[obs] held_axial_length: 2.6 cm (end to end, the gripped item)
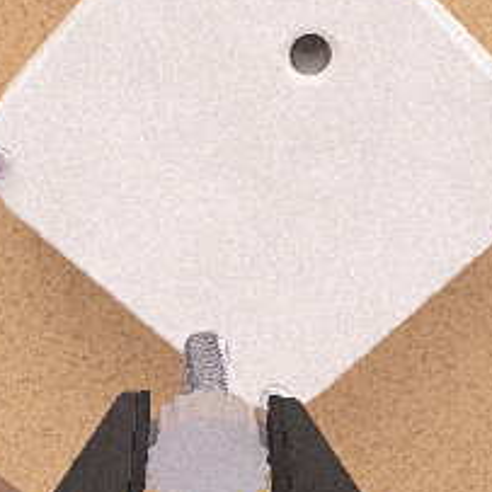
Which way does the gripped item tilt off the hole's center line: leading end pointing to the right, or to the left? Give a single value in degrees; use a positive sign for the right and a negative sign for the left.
-3.0
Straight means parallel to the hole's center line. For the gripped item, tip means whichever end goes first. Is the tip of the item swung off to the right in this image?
No.
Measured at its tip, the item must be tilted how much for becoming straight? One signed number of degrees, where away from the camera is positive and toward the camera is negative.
+4.1°
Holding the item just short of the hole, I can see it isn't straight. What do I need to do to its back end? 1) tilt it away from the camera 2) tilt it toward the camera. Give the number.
2
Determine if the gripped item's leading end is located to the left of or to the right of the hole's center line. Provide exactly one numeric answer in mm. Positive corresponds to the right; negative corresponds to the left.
-13.7
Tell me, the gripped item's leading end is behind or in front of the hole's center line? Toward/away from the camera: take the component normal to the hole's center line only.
Behind
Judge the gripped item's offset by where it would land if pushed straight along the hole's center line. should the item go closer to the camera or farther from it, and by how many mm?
closer to the camera, 26.7 mm
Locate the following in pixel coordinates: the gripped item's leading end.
[206, 347]
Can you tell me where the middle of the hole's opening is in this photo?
[310, 57]
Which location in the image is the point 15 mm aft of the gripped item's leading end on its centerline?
[206, 412]
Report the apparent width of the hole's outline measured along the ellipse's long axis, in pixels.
43
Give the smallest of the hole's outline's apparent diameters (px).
42
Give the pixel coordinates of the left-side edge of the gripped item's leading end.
[183, 348]
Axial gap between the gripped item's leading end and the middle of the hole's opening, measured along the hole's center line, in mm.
Hard to tell when looking along the axis: roughly 27 to 48 mm. A look from the side would settle it.
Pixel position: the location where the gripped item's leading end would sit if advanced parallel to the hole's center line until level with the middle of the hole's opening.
[218, 223]
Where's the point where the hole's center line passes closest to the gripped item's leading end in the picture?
[319, 151]
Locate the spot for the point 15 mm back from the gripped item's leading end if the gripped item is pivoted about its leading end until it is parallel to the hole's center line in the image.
[200, 405]
